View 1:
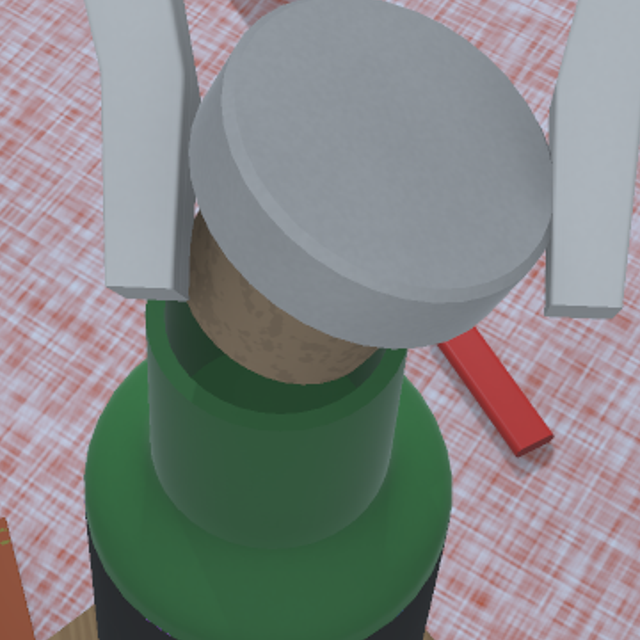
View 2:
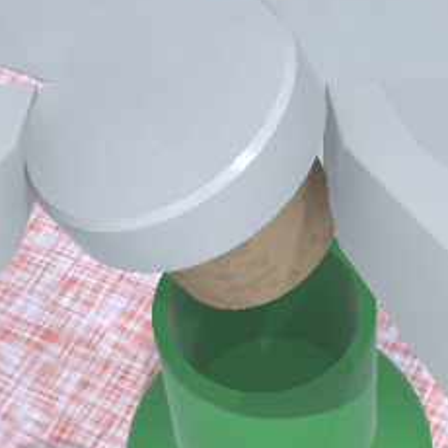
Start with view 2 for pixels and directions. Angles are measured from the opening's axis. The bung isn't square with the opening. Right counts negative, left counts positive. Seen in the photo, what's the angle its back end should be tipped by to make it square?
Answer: -21°

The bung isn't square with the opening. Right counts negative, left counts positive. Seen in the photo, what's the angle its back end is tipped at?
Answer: 21°

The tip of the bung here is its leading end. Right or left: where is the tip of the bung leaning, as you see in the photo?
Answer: right

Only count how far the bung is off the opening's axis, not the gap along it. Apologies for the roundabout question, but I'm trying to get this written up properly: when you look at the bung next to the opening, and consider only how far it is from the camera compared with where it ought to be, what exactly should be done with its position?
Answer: Move it closer to the camera

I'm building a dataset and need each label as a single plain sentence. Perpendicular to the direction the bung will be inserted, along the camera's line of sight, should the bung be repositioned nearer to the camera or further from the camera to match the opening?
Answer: It should be repositioned nearer to the camera.
